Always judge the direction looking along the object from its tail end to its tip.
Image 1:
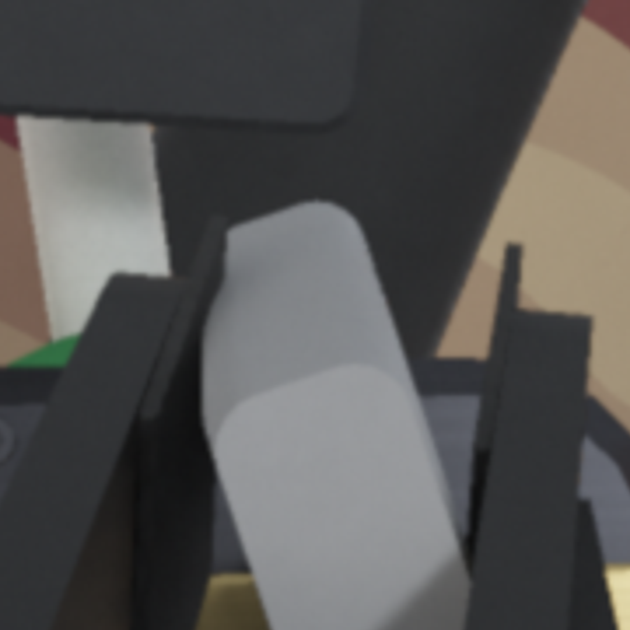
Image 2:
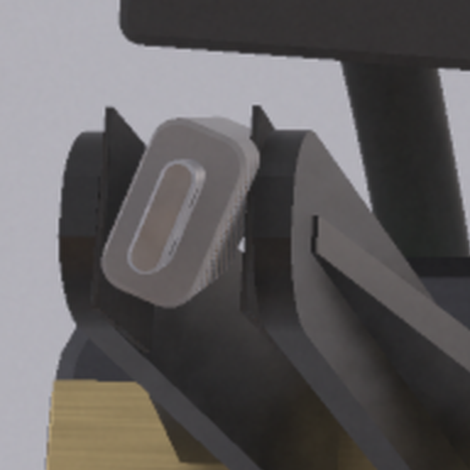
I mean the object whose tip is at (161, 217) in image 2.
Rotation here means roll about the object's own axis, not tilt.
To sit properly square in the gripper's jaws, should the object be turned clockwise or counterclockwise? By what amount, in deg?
Clockwise, 23 degrees
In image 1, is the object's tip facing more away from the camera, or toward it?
Away
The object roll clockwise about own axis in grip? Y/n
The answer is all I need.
No
